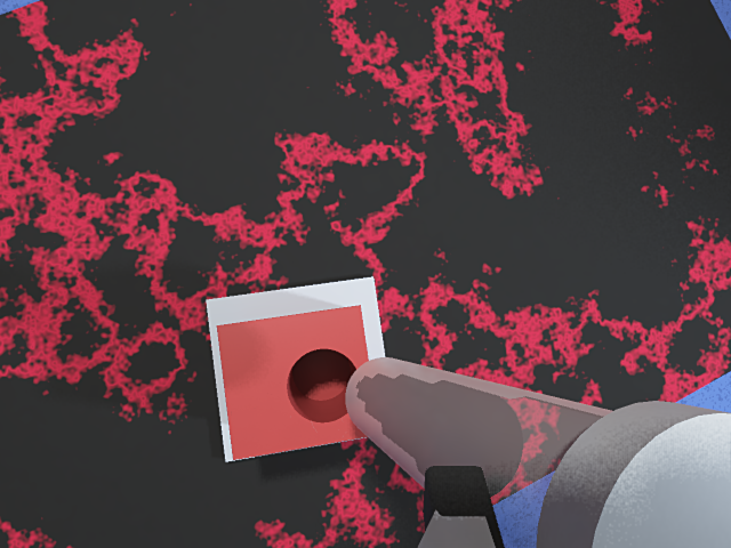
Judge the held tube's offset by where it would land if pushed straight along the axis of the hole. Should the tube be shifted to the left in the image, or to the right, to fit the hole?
It should be shifted to the left.
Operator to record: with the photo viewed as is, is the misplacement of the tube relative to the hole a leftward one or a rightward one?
Rightward
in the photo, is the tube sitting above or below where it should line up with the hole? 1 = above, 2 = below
1
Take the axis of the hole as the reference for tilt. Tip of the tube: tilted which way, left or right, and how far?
8° to the left
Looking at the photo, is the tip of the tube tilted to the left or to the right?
To the left.
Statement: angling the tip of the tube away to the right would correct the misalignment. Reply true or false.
true
